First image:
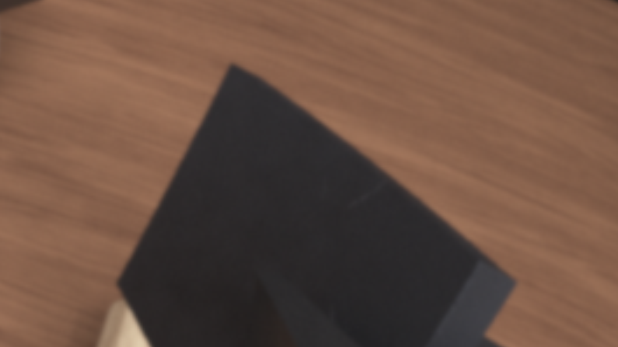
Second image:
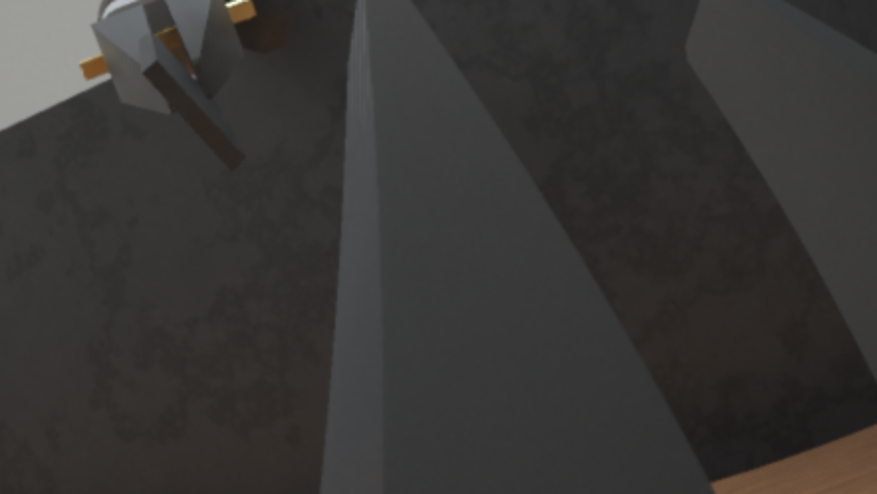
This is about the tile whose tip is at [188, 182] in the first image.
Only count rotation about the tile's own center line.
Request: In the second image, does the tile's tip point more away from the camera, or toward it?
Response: Toward
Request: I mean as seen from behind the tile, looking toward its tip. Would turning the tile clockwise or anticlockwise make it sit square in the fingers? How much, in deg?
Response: 21° anticlockwise
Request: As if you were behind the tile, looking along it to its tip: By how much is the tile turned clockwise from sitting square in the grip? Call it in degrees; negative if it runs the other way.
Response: +21
